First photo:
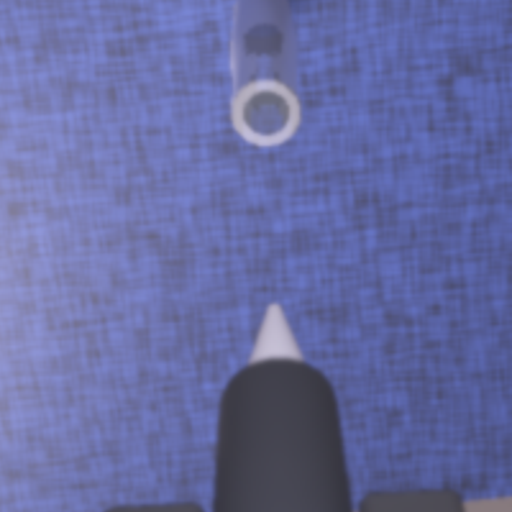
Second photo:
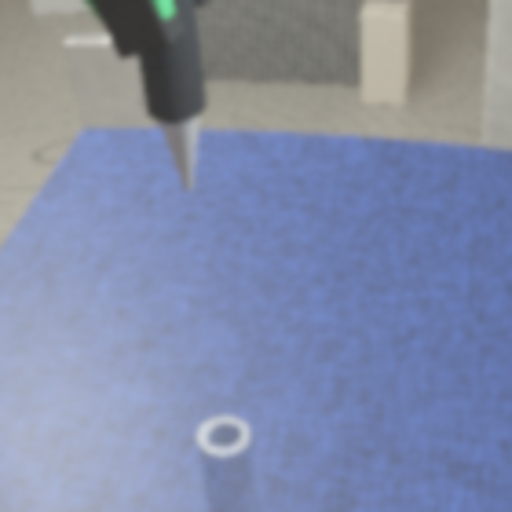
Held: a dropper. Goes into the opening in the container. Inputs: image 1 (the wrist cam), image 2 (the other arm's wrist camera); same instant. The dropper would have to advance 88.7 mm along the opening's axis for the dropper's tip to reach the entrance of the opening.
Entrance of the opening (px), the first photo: (266, 113)
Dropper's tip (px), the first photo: (274, 310)
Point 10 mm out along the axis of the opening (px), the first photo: (266, 127)
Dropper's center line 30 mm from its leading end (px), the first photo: (280, 452)
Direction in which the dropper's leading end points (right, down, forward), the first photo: [-0.04, -0.26, 0.96]
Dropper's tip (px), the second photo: (188, 188)
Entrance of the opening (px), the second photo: (223, 435)
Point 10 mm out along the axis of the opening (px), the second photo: (220, 412)
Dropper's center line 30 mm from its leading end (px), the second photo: (172, 78)
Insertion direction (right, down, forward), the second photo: [0.11, 0.63, 0.77]
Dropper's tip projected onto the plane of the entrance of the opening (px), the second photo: (223, 435)
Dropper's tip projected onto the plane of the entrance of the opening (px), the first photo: (266, 113)

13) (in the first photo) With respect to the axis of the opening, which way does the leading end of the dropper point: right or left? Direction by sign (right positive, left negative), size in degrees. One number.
0.0
